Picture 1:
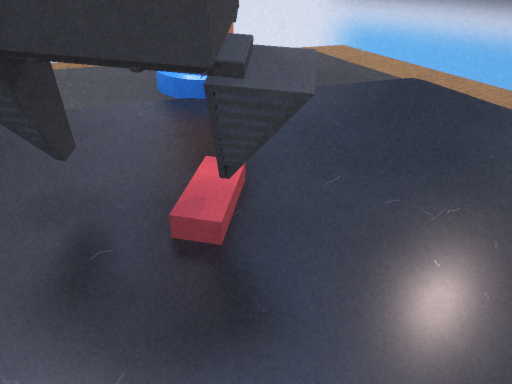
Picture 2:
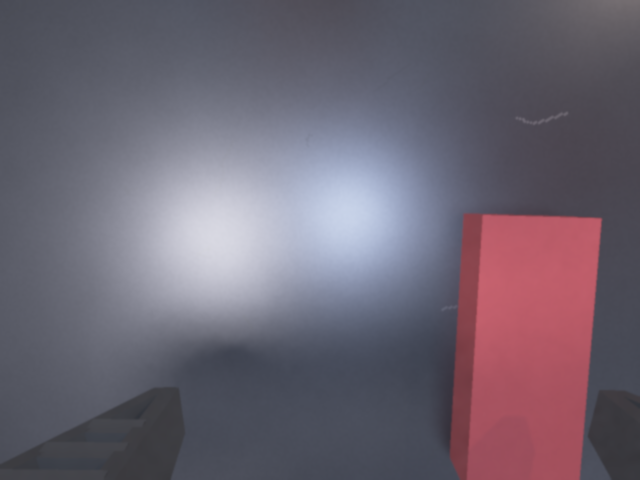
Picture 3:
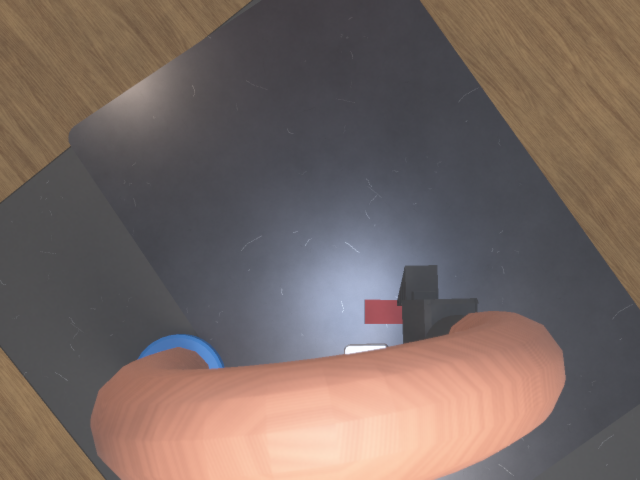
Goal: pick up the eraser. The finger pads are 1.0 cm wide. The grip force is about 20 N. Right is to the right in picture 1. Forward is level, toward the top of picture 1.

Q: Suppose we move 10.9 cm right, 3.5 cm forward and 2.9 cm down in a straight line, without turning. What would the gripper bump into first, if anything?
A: The eraser
